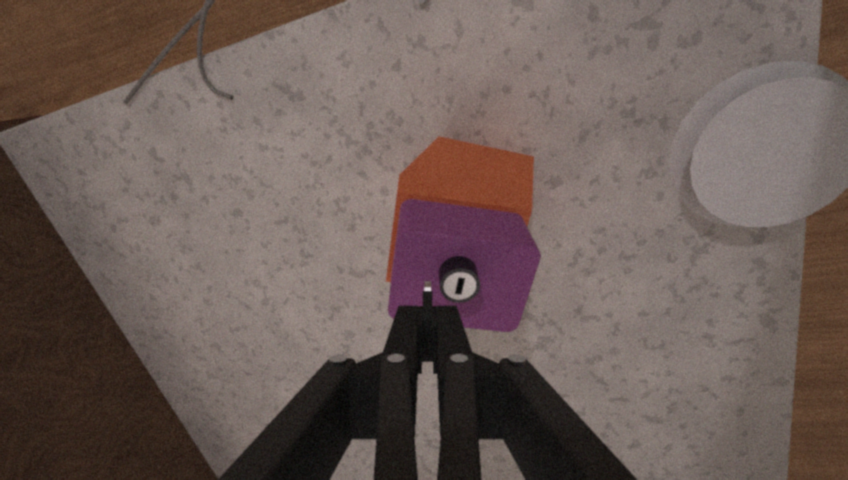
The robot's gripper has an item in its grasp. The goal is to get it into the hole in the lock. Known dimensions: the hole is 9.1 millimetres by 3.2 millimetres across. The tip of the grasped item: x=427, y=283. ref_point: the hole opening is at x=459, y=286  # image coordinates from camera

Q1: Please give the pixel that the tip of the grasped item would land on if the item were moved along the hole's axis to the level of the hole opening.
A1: x=427, y=281
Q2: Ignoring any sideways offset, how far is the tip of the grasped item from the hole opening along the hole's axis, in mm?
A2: 1.8 mm
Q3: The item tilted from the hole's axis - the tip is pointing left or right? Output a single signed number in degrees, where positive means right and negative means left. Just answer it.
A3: 1
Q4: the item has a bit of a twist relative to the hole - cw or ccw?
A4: ccw
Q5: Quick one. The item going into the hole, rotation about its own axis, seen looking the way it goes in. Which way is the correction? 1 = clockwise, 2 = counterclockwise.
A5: 1
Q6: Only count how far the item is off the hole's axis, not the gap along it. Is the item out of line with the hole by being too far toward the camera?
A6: Yes
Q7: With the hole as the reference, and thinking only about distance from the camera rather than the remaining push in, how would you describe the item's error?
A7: Closer to the camera than the target
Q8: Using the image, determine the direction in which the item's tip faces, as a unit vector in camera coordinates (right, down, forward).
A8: [0.00, -0.47, 0.88]
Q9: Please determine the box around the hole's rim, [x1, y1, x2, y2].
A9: [454, 277, 465, 294]
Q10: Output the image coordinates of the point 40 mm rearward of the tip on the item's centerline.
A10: x=427, y=344
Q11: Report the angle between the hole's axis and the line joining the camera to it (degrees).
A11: 34°
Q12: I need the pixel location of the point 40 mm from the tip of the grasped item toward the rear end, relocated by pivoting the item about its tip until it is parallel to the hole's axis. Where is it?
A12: x=429, y=344
